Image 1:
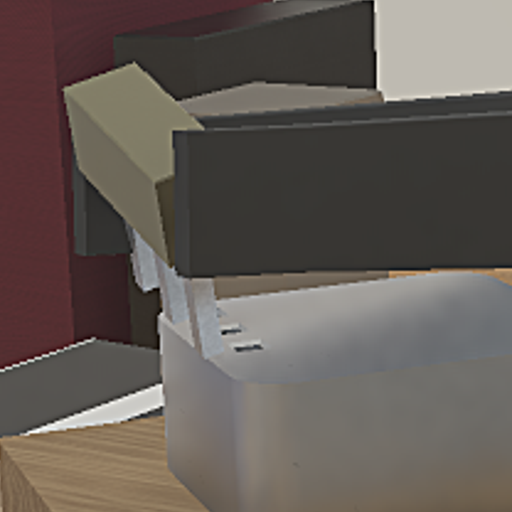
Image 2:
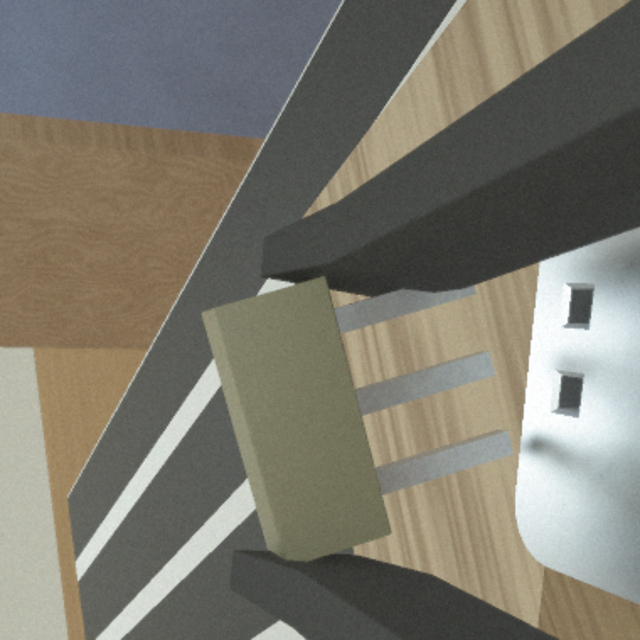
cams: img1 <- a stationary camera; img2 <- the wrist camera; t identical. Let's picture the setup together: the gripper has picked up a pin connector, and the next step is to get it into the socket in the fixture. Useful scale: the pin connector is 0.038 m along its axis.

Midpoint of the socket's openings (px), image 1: (228, 329)
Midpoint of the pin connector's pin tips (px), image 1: (178, 316)
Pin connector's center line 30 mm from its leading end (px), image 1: (151, 161)
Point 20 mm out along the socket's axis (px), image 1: (222, 214)
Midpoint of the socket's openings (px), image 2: (576, 306)
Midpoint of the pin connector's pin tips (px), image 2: (487, 363)
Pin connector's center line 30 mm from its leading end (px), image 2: (294, 421)
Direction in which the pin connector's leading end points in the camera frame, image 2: [0.95, -0.29, 0.11]
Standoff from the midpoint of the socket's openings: 6 mm
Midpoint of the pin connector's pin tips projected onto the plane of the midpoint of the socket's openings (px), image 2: (519, 363)
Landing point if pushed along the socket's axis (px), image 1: (180, 349)
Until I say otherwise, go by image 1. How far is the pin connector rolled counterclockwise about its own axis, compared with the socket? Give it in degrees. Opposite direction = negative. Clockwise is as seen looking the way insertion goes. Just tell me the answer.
6.4
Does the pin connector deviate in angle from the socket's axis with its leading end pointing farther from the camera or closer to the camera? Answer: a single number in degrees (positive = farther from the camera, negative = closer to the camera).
20.1
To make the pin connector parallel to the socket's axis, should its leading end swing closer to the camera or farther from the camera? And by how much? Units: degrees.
Closer, 20.1°
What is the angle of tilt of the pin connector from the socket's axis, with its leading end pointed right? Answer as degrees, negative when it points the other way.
5.3
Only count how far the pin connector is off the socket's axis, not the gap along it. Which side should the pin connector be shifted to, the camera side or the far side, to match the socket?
The far side, 11 mm.
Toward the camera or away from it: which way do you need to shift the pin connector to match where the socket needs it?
Away
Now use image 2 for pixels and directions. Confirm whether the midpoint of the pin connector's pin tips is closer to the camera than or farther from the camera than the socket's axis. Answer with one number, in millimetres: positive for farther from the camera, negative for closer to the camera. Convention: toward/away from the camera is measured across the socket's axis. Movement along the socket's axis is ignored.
11
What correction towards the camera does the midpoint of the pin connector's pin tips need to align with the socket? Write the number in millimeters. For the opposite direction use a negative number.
11
